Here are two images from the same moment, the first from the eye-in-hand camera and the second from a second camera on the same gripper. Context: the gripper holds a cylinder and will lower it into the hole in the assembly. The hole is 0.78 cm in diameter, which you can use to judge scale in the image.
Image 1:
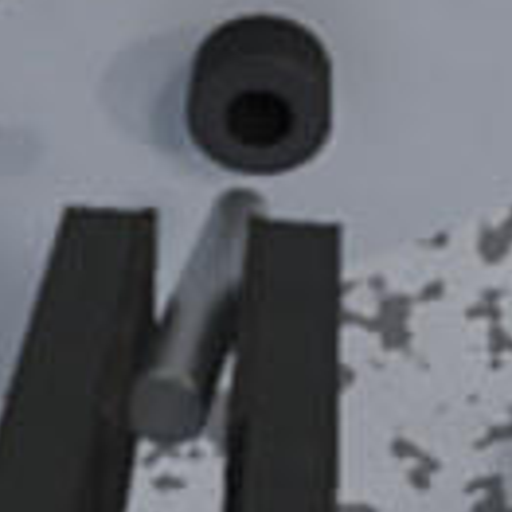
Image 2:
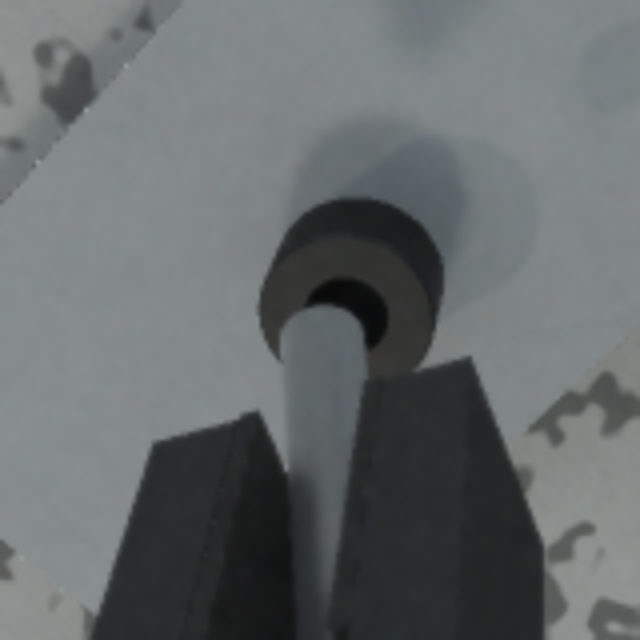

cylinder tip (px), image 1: (242, 217)
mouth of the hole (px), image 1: (259, 118)
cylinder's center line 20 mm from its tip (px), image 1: (207, 305)
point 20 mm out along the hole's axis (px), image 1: (251, 233)
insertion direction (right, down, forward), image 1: [0.03, -0.48, 0.88]
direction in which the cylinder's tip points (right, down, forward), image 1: [0.15, -0.25, 0.96]
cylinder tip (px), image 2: (321, 337)
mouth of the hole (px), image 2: (346, 316)
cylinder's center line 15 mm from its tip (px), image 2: (331, 454)
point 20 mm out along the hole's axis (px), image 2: (311, 423)
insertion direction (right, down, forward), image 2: [0.10, -0.32, 0.94]
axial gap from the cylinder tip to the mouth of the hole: 13 mm
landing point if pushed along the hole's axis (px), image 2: (343, 275)
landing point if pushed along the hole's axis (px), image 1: (247, 147)
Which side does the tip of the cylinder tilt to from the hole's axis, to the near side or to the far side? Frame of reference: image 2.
near side
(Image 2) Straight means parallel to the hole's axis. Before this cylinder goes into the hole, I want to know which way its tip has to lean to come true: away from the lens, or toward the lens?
Away from the lens
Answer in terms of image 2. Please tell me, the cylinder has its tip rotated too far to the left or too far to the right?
Too far to the left.
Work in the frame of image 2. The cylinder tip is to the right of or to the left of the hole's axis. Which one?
left
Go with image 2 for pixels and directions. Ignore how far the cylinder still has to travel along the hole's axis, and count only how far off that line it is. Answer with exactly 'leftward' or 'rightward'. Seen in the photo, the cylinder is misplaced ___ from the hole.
leftward
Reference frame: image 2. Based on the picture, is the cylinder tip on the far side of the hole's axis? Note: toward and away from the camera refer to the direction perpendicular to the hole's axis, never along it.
no
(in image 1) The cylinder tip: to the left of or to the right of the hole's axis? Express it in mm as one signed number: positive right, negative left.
-1
